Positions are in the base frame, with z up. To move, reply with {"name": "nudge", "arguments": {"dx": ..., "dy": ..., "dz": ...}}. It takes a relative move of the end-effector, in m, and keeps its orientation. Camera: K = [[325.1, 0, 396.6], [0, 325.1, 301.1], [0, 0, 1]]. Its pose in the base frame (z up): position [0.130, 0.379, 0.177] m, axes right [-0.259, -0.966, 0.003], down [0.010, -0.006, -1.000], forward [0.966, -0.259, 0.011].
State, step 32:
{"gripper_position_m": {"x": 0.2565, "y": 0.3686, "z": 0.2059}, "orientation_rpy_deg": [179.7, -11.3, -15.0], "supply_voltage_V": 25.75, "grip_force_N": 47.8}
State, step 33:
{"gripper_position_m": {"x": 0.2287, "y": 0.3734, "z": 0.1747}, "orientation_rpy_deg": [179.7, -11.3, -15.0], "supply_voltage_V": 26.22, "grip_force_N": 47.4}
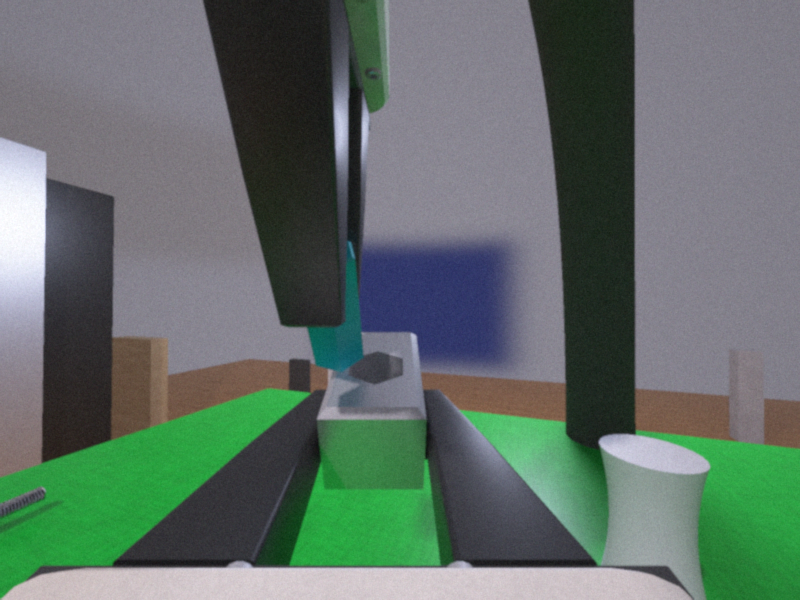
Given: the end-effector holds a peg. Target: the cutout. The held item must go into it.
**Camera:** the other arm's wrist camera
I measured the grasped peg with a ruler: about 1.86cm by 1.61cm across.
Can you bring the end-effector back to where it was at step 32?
{"name": "nudge", "arguments": {"dx": 0.0278, "dy": -0.0048, "dz": 0.0312}}

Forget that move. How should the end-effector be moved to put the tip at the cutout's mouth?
{"name": "nudge", "arguments": {"dx": -0.0027, "dy": -0.0128, "dz": -0.0048}}

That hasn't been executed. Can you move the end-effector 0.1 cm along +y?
{"name": "nudge", "arguments": {"dx": 0.0000, "dy": 0.0010, "dz": 0.0000}}
